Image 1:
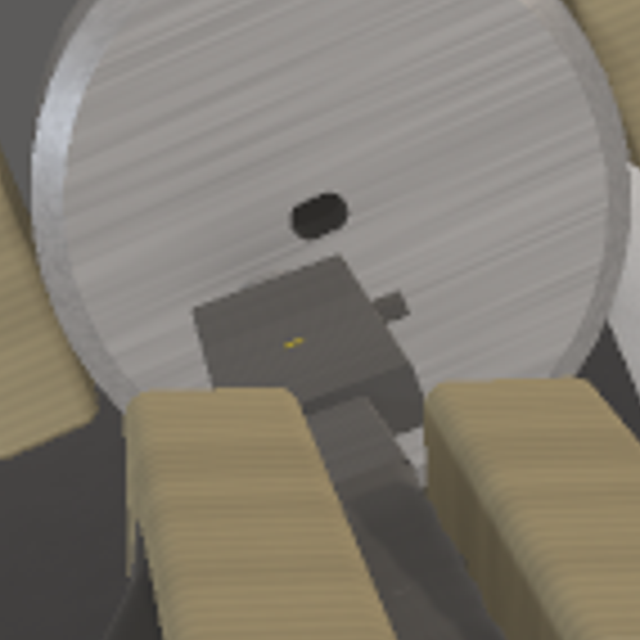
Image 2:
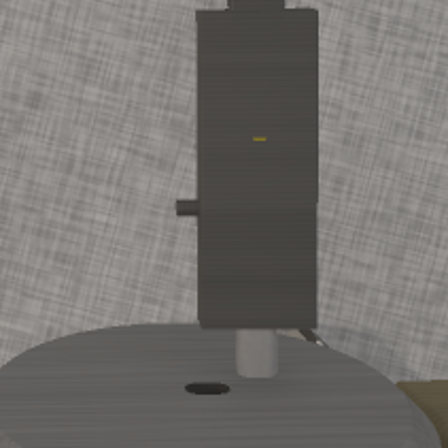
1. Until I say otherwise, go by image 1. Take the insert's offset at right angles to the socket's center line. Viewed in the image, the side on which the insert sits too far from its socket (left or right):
Left
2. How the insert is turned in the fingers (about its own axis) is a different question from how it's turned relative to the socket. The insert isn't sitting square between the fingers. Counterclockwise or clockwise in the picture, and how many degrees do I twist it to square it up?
Clockwise, 18°
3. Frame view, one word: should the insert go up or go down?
up
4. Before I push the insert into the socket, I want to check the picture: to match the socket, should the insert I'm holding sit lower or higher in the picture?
higher
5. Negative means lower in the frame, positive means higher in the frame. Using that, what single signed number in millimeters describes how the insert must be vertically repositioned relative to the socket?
+5.4 mm
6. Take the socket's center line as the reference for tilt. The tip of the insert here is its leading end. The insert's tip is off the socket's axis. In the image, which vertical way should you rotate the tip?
Up
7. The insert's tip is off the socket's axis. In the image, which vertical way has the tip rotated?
Down
